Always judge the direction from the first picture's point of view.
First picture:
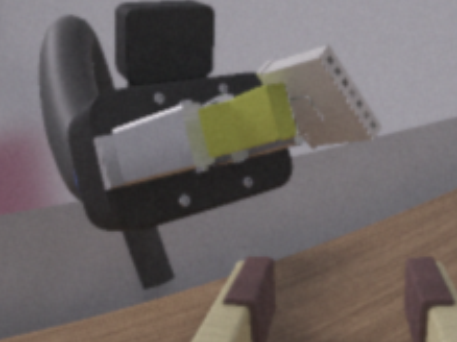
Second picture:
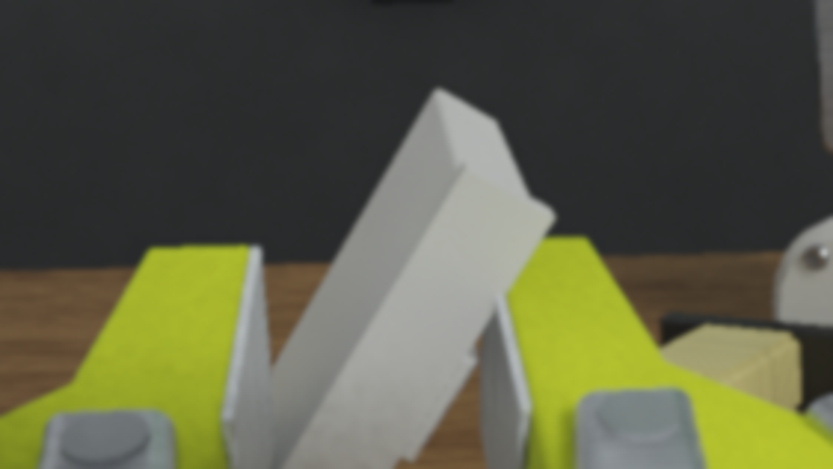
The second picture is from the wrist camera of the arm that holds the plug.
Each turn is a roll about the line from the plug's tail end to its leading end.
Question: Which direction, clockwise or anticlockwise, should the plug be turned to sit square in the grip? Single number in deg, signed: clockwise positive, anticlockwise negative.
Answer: 31
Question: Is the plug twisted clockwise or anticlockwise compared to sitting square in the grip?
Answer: Anticlockwise
